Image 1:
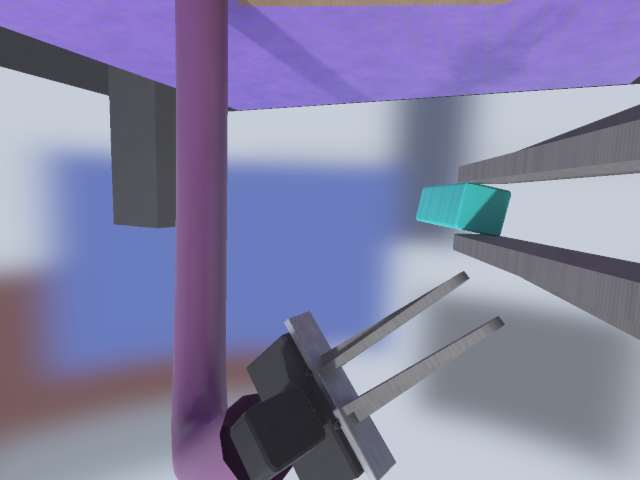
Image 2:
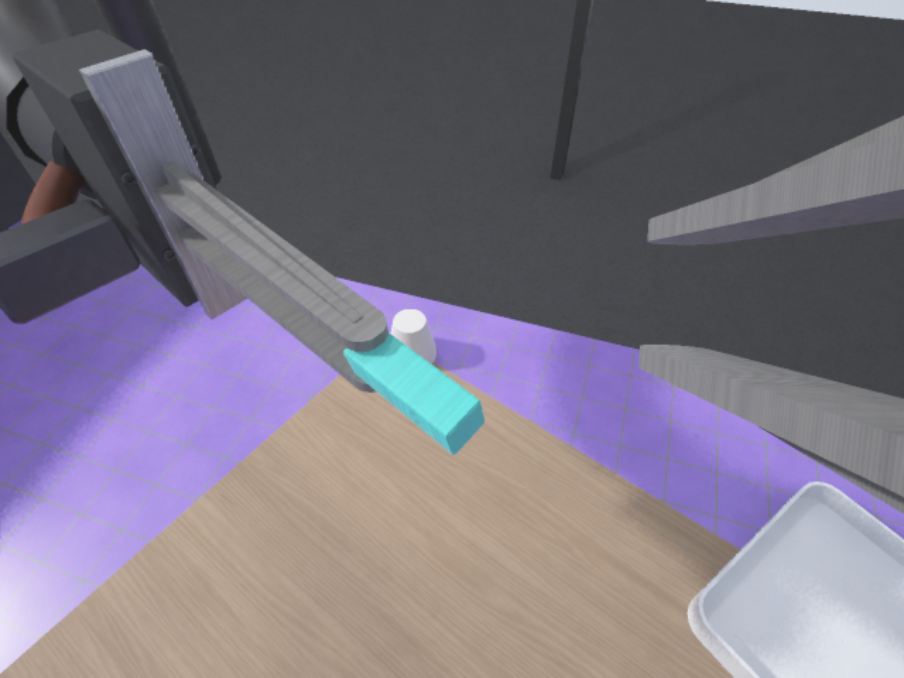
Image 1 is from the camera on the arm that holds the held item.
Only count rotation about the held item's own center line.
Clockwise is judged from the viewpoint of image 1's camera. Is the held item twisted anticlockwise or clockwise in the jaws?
clockwise
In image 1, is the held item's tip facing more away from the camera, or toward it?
away
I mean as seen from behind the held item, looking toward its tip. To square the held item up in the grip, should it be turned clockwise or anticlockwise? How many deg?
anticlockwise, 10 deg
